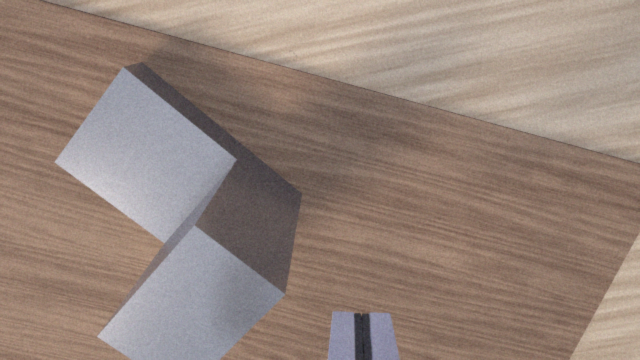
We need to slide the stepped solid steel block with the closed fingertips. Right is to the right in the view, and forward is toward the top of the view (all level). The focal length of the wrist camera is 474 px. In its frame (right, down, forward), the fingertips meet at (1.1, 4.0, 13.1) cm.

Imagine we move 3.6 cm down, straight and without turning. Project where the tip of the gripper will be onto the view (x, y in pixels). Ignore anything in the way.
(354, 259)

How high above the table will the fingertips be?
1.5 cm

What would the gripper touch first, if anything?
Nothing
